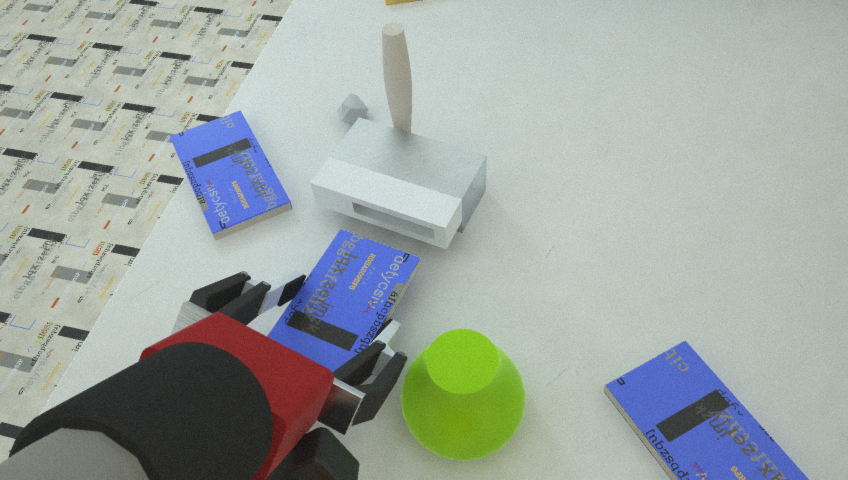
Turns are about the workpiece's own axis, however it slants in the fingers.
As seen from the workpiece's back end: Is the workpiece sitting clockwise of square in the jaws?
No
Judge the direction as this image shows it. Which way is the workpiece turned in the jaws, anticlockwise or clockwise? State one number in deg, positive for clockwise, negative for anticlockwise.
-12
